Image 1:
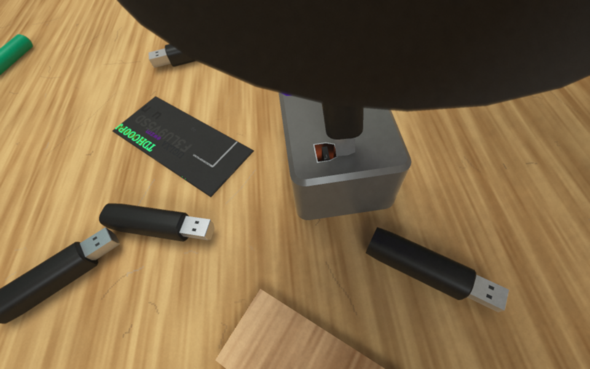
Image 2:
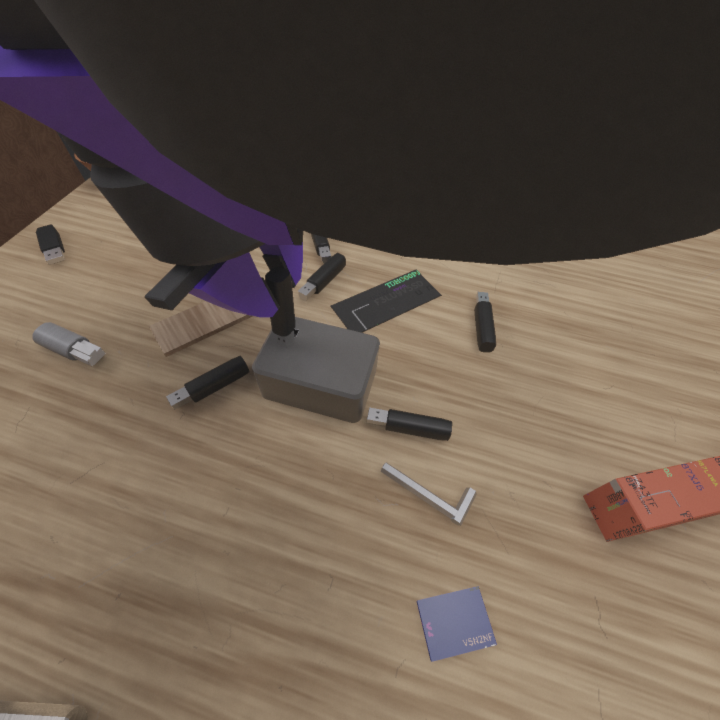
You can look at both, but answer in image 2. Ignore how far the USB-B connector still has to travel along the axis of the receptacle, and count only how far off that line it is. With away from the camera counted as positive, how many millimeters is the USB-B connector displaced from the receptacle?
-7 mm
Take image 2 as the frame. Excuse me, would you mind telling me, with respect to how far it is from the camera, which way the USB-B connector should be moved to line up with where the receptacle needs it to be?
Farther from the camera
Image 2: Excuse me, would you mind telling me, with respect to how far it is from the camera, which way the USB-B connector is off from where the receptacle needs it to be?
Too near the camera
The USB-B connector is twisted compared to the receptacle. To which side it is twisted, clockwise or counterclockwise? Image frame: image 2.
Clockwise
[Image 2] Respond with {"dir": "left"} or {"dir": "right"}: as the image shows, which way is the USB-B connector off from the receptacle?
{"dir": "left"}
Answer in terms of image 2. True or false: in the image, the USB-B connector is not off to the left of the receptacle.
False
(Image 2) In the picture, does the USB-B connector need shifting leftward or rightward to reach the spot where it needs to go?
It needs shifting rightward.
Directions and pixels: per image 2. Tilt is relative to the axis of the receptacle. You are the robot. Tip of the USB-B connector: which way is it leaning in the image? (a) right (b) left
b
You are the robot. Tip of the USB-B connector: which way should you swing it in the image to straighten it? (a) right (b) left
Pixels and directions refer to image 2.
a
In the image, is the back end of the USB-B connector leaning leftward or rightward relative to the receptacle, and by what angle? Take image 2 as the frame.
Rightward, 3°
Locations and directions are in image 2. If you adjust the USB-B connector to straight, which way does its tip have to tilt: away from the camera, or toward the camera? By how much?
Away from the camera, 6 degrees
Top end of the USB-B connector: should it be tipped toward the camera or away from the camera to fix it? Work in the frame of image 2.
toward
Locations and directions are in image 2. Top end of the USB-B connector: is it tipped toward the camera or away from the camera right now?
away
